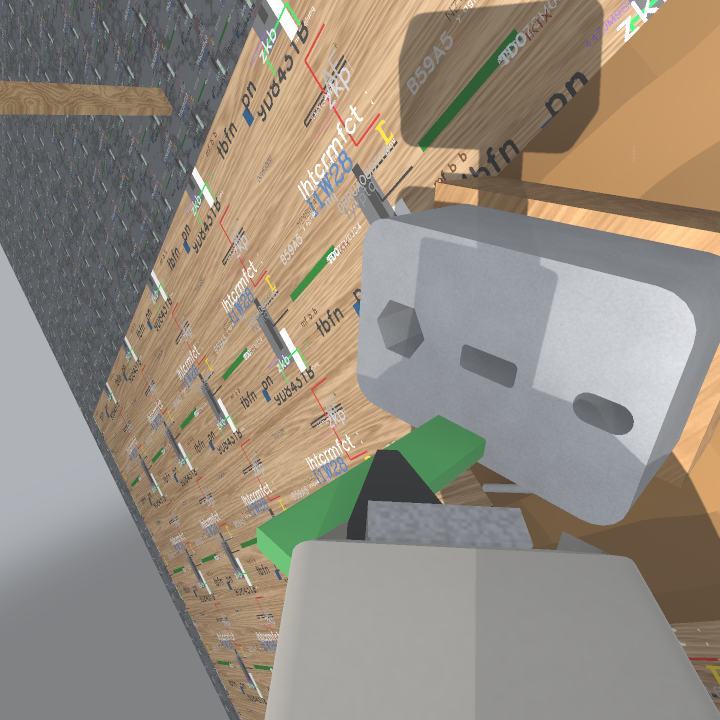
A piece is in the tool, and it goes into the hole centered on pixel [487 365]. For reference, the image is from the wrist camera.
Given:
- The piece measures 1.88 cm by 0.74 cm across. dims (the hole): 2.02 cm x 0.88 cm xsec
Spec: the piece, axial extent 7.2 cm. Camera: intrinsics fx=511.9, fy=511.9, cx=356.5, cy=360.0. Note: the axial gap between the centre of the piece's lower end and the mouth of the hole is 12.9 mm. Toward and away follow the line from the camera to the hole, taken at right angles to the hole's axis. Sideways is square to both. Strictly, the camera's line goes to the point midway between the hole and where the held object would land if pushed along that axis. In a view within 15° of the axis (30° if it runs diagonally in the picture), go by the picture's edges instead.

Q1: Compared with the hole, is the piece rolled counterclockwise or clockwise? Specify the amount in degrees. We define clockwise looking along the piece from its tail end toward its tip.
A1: 0°

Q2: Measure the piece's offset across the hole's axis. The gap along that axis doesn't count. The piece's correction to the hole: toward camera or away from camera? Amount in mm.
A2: Toward camera, 15.0 mm.

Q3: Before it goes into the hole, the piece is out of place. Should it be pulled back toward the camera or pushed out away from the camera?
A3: Pulled back

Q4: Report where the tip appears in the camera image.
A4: (459, 435)

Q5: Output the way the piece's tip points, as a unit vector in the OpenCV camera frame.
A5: [0.70, -0.30, 0.65]

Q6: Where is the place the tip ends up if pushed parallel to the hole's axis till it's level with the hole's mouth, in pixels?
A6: (481, 420)

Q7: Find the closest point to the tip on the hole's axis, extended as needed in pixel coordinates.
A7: (464, 378)

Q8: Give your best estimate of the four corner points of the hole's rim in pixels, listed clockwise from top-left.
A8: (462, 342), (518, 365), (512, 389), (459, 366)

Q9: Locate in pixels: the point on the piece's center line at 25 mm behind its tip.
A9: (410, 470)
